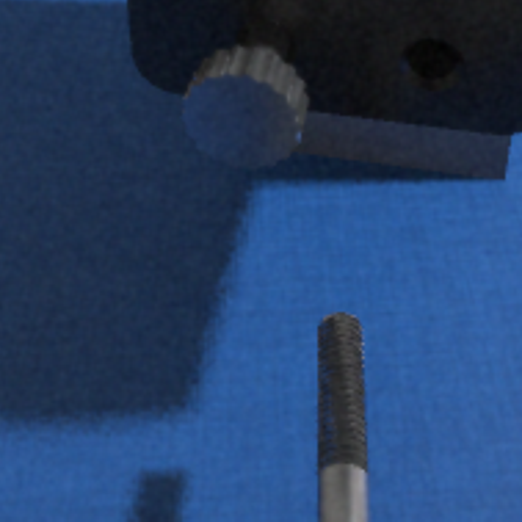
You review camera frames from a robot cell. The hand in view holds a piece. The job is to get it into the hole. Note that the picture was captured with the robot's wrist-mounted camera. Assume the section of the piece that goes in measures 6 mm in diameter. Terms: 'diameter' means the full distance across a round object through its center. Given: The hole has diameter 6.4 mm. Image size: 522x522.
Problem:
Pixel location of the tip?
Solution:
[340, 326]

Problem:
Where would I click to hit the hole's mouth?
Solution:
[431, 64]

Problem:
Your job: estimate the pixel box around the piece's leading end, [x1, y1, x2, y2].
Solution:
[318, 311, 361, 341]

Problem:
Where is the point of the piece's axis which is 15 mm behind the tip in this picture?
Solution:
[342, 444]

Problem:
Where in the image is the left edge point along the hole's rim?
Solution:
[407, 61]

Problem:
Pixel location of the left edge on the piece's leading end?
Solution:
[317, 325]

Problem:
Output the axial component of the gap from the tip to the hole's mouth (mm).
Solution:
14

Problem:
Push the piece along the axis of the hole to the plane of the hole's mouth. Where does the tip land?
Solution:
[352, 238]

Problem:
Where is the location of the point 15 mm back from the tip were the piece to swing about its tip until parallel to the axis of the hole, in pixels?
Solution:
[322, 444]

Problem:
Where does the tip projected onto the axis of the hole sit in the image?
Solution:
[427, 144]

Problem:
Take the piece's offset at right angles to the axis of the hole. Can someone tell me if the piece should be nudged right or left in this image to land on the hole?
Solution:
It should be nudged right.

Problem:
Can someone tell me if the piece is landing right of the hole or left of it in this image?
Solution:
It's landing left of it.

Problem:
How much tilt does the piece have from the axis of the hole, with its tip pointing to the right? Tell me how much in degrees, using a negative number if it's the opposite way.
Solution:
-9

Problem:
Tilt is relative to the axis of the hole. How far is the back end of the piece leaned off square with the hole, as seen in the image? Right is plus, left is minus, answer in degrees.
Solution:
9°

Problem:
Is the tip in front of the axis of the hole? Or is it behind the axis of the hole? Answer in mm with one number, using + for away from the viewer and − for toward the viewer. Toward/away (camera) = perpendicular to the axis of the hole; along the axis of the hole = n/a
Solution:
33

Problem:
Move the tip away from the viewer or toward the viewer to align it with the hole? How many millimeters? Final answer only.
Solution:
33 mm toward
